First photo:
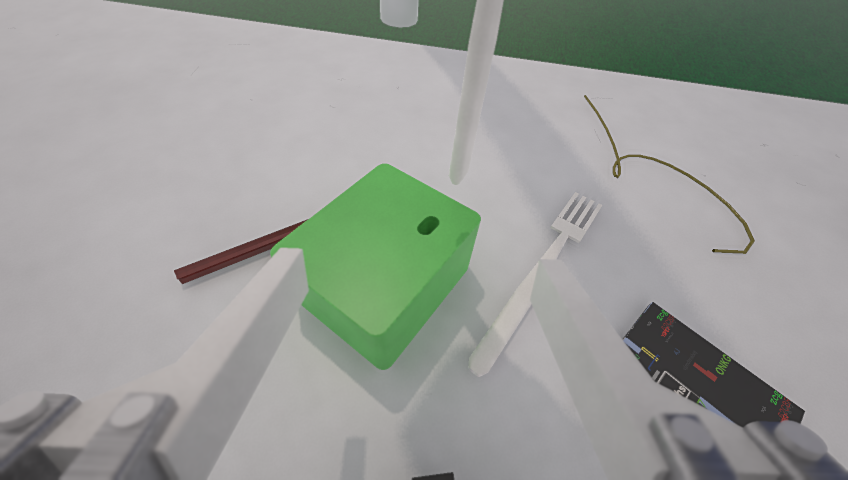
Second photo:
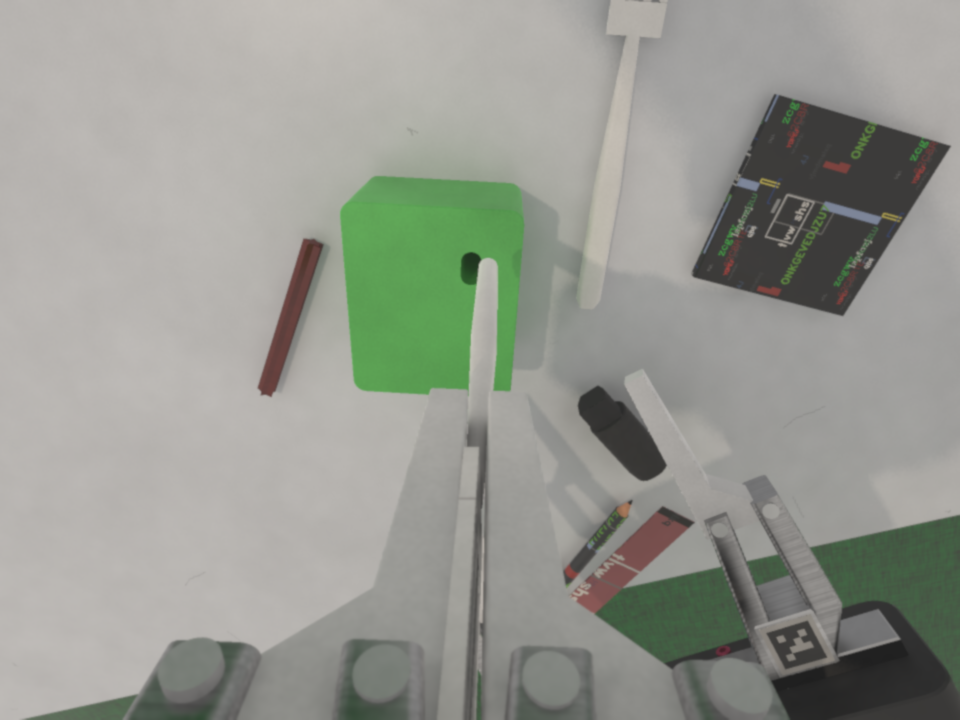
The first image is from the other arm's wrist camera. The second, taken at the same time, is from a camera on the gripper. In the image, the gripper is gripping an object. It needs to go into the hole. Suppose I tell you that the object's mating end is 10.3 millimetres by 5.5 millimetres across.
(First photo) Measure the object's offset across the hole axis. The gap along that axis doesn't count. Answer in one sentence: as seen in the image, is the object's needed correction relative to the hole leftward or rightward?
Its needed correction is leftward.

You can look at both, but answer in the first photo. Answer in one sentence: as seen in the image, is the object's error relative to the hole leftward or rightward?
Its error is rightward.

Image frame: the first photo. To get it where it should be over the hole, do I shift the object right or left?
left

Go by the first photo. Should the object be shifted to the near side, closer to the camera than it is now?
Yes

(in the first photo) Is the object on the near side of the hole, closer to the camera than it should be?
No

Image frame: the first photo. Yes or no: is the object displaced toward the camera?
No

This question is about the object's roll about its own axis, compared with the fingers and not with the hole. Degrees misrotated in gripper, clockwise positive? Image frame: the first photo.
-4°

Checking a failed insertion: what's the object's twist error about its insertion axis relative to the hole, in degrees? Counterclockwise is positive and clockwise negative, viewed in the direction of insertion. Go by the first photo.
4°

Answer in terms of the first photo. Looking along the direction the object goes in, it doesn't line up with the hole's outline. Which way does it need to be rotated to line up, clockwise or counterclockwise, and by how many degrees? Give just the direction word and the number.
clockwise 4

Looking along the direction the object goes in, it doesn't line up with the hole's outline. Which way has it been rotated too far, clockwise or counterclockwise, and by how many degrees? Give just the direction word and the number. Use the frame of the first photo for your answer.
counterclockwise 4
